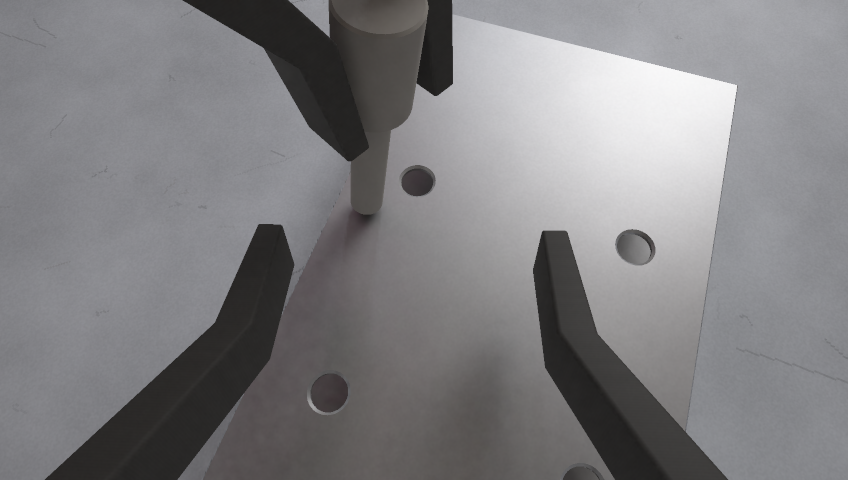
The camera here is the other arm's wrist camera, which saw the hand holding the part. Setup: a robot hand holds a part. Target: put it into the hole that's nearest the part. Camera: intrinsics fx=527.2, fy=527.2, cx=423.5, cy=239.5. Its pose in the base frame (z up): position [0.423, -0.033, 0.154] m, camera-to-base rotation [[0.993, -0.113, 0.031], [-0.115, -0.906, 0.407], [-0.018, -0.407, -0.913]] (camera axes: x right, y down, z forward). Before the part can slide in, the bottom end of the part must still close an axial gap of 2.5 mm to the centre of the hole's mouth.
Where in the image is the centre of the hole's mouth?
(417, 180)
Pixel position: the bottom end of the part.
(366, 200)
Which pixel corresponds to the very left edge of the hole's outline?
(401, 183)
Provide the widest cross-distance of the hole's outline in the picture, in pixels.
32 px
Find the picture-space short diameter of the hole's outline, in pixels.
28 px
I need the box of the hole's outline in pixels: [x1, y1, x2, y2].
[401, 167, 433, 195]
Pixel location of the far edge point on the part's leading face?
(365, 186)
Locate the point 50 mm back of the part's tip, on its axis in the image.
(375, 59)
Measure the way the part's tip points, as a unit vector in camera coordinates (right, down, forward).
[-0.13, 0.44, 0.89]
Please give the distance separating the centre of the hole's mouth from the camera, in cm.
14.4 cm
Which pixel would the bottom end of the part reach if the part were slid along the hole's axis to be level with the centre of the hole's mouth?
(367, 205)
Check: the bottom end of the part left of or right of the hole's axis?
left
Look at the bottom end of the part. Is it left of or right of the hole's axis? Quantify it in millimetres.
left, 14.1 mm
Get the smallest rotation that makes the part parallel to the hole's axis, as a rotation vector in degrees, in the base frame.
[1, -9, 0]
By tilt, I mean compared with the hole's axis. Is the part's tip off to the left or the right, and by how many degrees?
The left, 9°
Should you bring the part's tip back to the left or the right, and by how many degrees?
The right, 9°
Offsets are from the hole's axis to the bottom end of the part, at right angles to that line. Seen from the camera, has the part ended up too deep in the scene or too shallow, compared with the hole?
Too shallow
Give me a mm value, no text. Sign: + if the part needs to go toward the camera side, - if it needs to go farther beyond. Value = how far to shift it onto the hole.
-5.2
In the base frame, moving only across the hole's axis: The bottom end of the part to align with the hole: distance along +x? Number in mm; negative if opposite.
+13.9
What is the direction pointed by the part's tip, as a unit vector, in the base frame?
[-0.15, -0.02, -0.99]
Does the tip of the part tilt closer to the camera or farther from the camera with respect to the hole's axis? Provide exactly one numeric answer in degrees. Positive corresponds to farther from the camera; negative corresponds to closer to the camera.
-1
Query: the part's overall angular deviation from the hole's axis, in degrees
9°
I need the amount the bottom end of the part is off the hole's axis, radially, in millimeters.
15.0 mm
